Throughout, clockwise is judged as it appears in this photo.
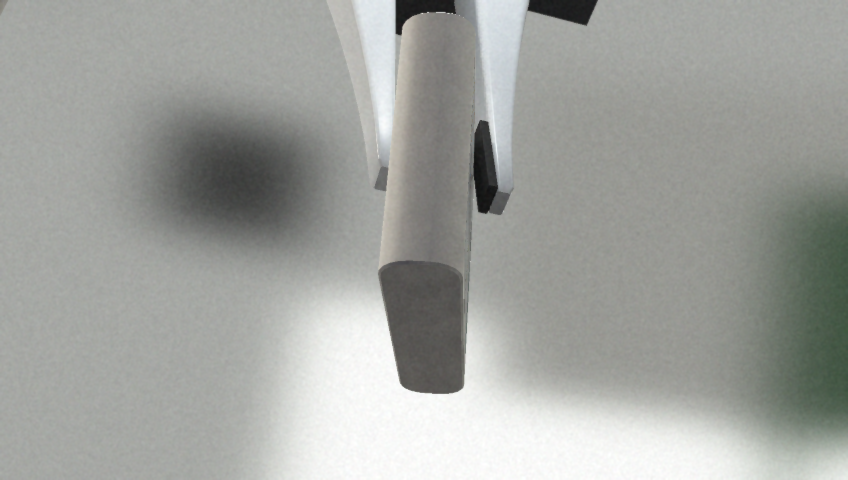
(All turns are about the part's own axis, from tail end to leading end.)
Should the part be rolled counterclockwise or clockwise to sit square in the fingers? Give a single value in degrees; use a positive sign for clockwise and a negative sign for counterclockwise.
18
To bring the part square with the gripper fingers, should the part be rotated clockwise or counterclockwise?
clockwise
